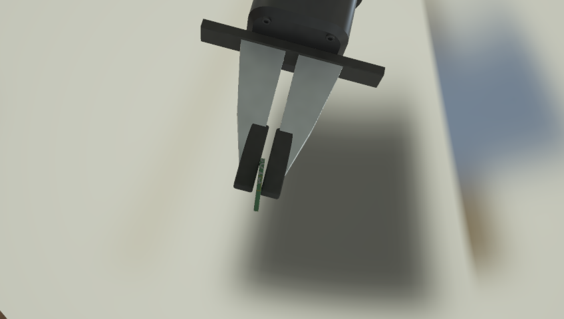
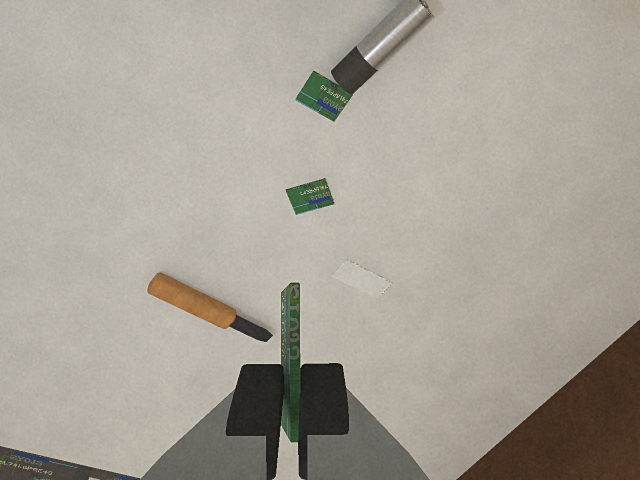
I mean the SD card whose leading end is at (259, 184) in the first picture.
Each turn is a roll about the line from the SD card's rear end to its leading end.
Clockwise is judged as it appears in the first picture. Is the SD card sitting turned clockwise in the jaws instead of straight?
no
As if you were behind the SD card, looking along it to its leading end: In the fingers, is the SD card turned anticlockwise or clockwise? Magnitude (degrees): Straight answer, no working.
clockwise, 7°
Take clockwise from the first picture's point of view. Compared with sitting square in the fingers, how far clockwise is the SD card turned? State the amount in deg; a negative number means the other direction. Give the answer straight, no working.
-7
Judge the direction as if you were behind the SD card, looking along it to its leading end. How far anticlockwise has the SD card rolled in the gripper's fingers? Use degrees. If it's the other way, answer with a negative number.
-7
